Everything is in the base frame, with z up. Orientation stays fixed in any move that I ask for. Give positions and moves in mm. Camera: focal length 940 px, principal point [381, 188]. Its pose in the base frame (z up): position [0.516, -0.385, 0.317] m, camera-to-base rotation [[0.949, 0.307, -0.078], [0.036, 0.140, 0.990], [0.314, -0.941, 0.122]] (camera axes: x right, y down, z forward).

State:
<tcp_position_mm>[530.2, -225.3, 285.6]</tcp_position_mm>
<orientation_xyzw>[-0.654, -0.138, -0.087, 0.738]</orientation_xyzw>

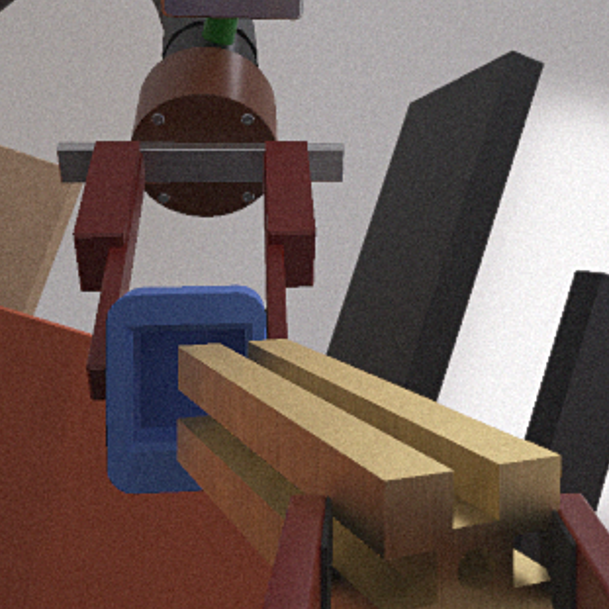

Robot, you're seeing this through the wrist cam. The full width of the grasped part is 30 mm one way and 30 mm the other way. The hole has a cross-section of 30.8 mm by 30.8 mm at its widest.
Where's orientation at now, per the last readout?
[-0.654, -0.138, -0.087, 0.738]
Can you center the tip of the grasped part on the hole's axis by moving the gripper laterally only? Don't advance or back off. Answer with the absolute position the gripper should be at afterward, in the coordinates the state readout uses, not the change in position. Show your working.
Now at [530.2, -225.3, 285.6]
Move by [-11.7, -2.3, -3.0]
x: 530.2 - 11.7 = 518.5
y: -225.3 - 2.3 = -227.6
z: 285.6 - 3.0 = 282.6
Answer: [518.5, -227.6, 282.6]
